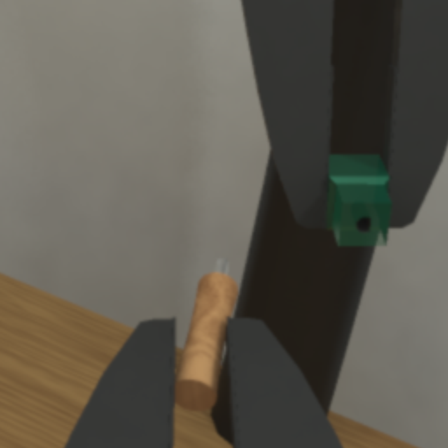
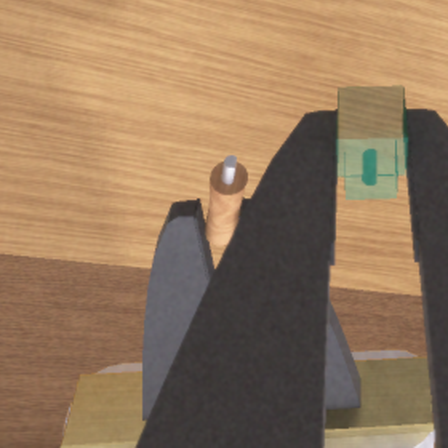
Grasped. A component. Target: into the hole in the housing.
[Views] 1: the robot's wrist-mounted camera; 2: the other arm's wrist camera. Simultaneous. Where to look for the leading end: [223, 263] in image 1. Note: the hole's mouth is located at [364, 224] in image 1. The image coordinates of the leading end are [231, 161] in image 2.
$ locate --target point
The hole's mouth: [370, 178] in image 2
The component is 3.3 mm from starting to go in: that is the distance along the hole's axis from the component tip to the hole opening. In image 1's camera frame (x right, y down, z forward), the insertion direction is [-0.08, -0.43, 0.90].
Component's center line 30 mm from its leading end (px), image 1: [200, 364]
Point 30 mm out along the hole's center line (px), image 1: [392, 300]
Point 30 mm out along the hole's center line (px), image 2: [369, 251]
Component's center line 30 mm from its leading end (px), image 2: [223, 216]
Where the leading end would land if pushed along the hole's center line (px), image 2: [230, 152]
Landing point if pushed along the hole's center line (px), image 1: [223, 255]

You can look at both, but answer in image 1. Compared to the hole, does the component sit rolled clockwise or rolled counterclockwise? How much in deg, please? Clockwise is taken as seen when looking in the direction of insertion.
Unclear from this view: probably between 5° clockwise and 24° counterclockwise. A closer look or another angle would help.

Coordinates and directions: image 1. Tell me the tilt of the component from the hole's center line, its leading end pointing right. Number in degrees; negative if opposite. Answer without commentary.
+13

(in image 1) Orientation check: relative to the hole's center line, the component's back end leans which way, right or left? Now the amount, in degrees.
Left, 13°

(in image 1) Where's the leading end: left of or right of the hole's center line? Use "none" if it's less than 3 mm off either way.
Left

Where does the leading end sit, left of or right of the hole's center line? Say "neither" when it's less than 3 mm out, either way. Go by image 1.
Left

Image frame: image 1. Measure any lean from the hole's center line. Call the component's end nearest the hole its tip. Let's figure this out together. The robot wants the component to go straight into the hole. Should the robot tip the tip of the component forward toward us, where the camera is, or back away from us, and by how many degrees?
Back away from us, 7 degrees.

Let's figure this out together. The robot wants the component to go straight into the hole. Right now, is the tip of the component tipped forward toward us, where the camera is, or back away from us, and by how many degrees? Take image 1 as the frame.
Forward toward us, 7 degrees.
